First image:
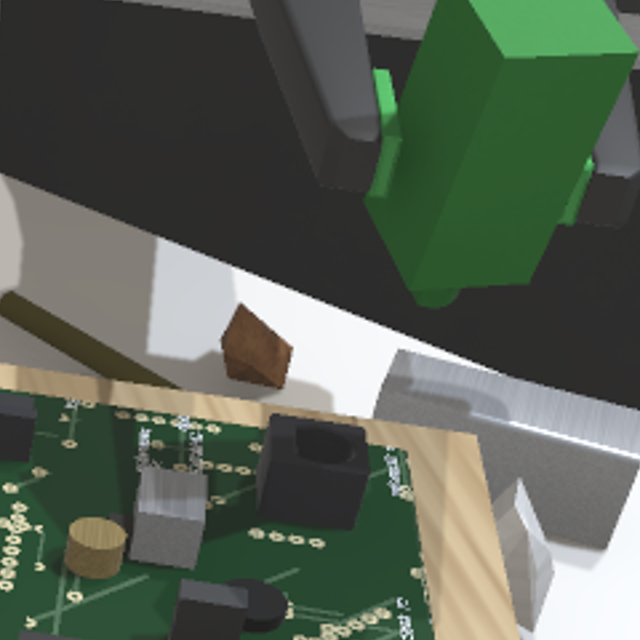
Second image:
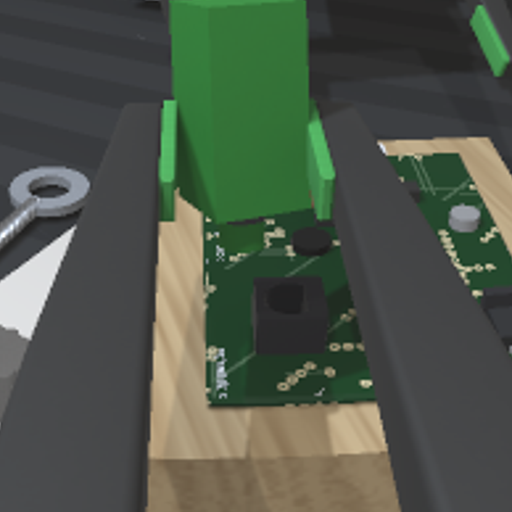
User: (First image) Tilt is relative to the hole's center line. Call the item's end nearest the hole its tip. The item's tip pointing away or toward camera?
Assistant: away
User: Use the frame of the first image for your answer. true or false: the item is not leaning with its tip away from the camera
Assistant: false
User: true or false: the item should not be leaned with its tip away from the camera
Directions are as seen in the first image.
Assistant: true
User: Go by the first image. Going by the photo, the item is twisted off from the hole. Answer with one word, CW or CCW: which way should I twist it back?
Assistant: CW
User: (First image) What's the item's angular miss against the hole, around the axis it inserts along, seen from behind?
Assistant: 20 degrees counterclockwise
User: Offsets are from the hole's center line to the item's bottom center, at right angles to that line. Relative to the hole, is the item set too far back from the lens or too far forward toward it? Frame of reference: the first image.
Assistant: Too far back from the lens, 10 mm.
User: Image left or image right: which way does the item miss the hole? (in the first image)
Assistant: Image right
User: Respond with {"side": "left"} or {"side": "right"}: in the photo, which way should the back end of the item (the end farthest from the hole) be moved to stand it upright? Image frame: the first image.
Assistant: {"side": "left"}
